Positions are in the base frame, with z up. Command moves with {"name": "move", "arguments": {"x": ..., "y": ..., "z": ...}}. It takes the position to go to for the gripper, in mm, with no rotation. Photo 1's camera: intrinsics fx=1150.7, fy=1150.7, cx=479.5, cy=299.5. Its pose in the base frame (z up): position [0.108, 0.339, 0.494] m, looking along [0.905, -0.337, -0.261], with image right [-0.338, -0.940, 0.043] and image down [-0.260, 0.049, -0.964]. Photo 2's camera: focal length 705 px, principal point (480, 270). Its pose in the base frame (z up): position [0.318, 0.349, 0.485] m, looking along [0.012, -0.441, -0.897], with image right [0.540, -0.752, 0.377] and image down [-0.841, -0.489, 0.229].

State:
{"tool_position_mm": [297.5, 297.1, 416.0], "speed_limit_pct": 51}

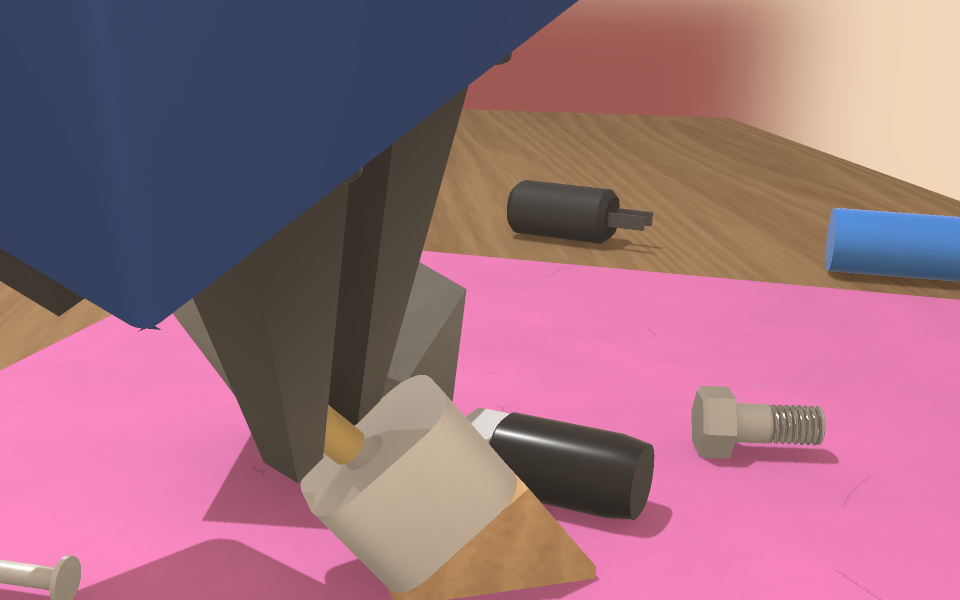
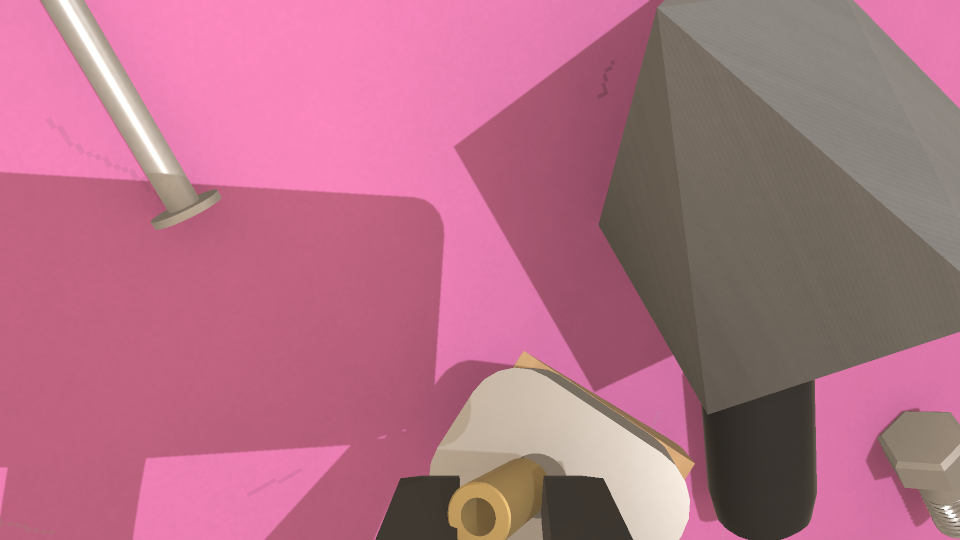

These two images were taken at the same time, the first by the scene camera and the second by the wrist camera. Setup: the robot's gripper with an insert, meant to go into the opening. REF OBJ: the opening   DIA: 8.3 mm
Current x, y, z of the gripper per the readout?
[297.5, 297.1, 416.0]
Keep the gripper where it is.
{"name": "move", "arguments": {"x": 297.5, "y": 297.1, "z": 416.0}}
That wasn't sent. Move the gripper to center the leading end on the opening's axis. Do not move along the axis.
{"name": "move", "arguments": {"x": 298.0, "y": 296.1, "z": 416.8}}
